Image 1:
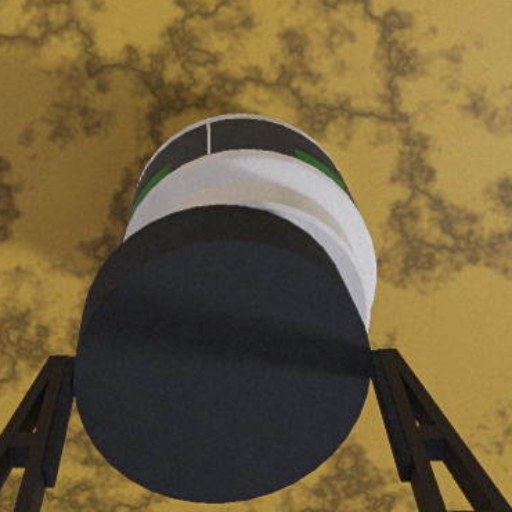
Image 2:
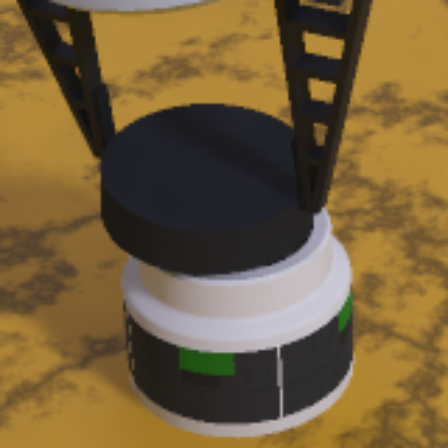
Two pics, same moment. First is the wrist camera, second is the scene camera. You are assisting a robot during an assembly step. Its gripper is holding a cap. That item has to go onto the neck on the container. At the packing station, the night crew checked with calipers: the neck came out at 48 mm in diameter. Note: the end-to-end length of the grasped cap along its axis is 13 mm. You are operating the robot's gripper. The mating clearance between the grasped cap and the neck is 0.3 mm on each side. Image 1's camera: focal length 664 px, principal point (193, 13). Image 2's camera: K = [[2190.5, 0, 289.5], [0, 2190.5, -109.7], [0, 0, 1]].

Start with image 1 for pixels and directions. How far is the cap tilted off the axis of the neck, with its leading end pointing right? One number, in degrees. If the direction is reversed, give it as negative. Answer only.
-5

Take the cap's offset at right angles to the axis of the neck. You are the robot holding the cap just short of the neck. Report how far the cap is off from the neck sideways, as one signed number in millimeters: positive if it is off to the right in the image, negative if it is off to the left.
-7 mm

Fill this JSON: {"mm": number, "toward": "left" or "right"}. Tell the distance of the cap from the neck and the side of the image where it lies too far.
{"mm": 7, "toward": "left"}

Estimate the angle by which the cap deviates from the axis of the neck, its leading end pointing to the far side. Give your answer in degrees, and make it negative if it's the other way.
-2

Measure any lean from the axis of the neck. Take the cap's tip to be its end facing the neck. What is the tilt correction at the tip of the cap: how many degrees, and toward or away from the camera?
2° away from the camera
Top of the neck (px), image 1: (251, 315)
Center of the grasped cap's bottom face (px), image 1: (217, 328)
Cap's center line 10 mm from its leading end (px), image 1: (222, 364)
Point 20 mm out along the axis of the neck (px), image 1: (259, 387)
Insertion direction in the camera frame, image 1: [0.02, -0.16, 0.99]
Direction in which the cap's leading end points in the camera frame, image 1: [-0.06, -0.19, 0.98]
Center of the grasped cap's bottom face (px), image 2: (208, 208)
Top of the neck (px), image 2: (233, 225)
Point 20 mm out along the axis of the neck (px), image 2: (229, 156)
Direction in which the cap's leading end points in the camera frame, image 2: [-0.02, 0.88, 0.48]
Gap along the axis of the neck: 3 mm
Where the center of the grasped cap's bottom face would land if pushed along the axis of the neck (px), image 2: (208, 220)
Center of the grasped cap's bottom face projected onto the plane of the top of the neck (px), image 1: (216, 317)

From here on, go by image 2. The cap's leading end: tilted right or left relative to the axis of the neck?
Left

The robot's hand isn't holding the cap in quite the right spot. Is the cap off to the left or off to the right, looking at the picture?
It's off to the left.

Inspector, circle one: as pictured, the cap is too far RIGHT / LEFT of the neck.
Left
